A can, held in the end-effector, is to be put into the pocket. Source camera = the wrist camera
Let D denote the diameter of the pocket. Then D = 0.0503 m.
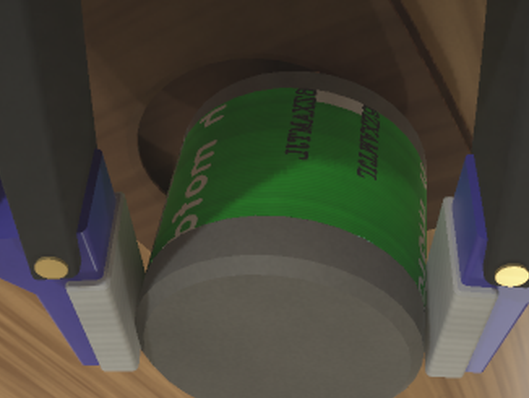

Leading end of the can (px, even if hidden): (304,160)
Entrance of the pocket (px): (258,155)
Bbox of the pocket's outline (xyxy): [136, 61, 381, 232]
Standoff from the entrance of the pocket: 0.0035 m
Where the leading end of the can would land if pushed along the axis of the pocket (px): (305,148)

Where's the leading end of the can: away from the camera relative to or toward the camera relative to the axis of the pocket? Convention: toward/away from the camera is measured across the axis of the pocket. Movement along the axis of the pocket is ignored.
Toward

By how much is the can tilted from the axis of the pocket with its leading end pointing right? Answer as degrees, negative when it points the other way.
3

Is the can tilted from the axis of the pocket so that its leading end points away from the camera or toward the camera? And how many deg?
Away, 1°

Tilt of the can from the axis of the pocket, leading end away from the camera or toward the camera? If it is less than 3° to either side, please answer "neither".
neither
